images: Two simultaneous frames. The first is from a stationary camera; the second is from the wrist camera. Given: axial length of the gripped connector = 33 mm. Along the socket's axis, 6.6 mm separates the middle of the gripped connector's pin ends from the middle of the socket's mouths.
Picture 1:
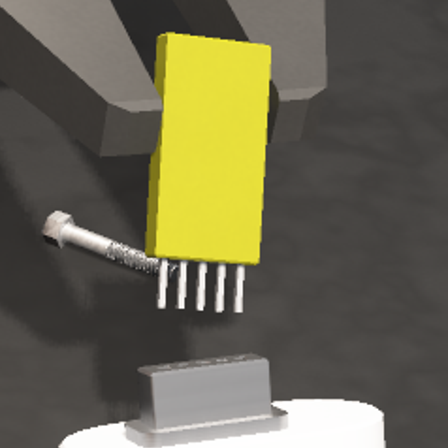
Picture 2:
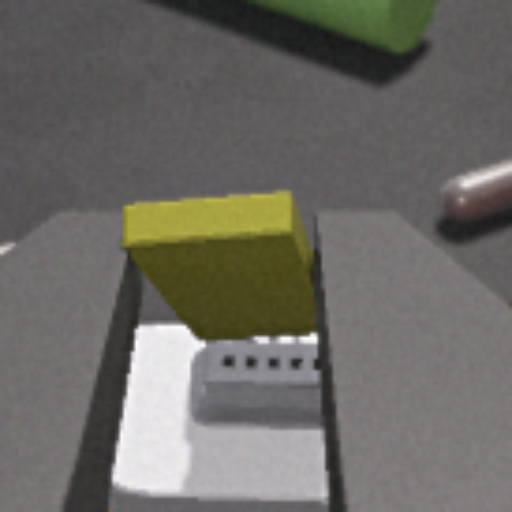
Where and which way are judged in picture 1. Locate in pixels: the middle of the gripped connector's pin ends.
[199, 310]
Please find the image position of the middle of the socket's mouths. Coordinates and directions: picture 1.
[203, 362]
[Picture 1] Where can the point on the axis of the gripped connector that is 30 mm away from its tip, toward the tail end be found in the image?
[213, 66]
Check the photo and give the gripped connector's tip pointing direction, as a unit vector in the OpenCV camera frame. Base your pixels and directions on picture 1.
[-0.06, 1.00, 0.06]
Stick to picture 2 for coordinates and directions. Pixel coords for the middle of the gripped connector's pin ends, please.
[274, 339]
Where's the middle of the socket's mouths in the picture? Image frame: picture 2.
[273, 362]
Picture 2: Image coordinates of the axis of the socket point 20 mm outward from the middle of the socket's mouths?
[275, 284]
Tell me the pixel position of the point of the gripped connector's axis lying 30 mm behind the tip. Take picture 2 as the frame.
[214, 233]
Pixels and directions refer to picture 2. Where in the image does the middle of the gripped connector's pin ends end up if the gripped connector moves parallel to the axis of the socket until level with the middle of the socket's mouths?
[273, 362]
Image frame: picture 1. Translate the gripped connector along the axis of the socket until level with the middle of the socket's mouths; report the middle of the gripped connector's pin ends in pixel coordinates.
[203, 362]
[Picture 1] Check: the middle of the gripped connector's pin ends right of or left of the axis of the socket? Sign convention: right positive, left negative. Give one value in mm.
0.0
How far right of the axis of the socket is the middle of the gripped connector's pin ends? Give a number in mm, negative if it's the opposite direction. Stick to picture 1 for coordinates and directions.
0.0
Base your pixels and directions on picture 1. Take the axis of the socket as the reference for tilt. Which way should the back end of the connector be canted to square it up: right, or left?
It should be canted left.
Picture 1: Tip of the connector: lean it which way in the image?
Right
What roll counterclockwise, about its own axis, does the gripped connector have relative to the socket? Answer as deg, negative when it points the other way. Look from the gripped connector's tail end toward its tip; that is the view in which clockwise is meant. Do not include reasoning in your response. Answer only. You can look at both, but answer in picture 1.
2
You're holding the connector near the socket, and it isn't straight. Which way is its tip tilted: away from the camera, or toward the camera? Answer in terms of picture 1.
toward
